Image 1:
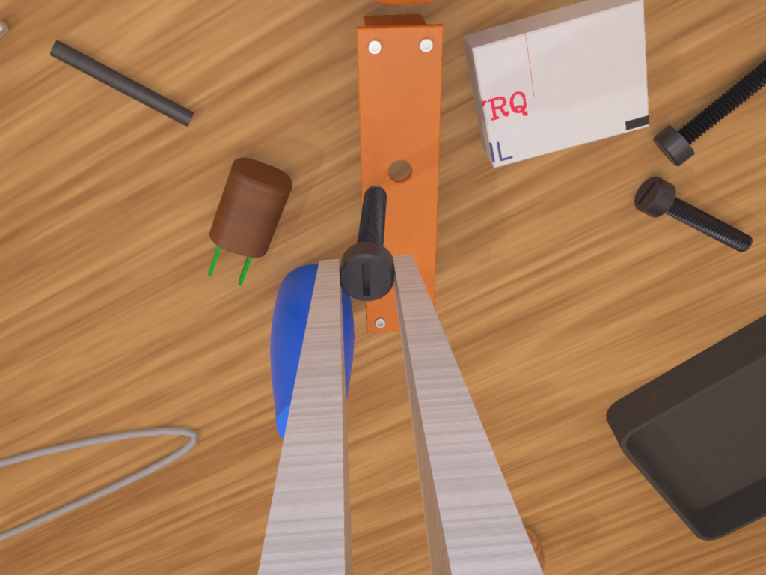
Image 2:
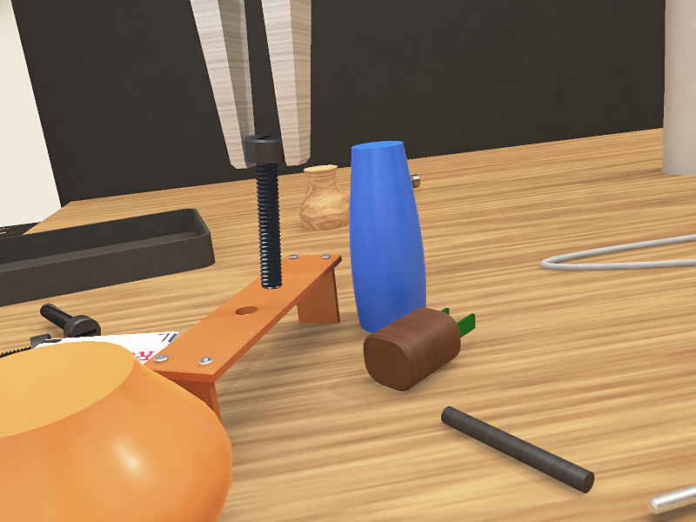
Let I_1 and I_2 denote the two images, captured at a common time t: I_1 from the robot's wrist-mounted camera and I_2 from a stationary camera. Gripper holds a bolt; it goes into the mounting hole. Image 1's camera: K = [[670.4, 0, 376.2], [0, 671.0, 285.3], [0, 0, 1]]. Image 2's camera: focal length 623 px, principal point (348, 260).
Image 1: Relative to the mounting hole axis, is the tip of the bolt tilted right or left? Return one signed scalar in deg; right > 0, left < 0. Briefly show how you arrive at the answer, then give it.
Tip at (375, 195)
50 mm back along its center line: (367, 271)
If it were straight, that would be at (386, 270)
The difference has a component of 19.0 px left
At about 3.61 px/mm, that's 19.0 / 3.61 = 5.3 mm
Its rear end leans asin(5.3 / 50) = 6° that way, so its tip points right
Answer: 6
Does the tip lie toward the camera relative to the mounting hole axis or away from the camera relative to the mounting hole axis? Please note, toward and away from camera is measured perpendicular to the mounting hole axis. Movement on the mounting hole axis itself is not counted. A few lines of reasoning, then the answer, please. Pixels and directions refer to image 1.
Image 1: tip at (375, 195), mounting hole at (400, 171)
Image 2: tip at (271, 285), mounting hole at (246, 310)
Let g be the gap along the axis, d the offset away from image 1's camera, and s the offset to the right in image 1
s ≈ -9.8 mm
In image 1 it looks 5.9 mm out along the axis: 0.39 g + 0.92 d + 0.05 s = 5.9
In image 2 it looks 7.4 mm out along the axis: 0.94 g + 0.32 d + 0.13 s = 7.4
Solving: g = 8.0 mm, d = 3.5 mm
Answer: away
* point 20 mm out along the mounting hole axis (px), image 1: (405, 195)
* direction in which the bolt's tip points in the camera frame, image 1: [0.05, -0.53, 0.85]
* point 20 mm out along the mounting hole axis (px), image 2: (238, 259)
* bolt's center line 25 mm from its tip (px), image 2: (268, 220)
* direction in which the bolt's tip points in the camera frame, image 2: [0.00, 0.95, 0.32]
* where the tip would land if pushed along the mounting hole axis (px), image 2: (274, 305)
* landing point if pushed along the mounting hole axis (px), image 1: (374, 186)
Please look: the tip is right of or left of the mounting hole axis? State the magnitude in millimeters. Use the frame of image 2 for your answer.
10.5 mm right
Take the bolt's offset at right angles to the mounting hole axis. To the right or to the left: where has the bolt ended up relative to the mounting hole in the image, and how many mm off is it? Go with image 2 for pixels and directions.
To the right, 10.5 mm
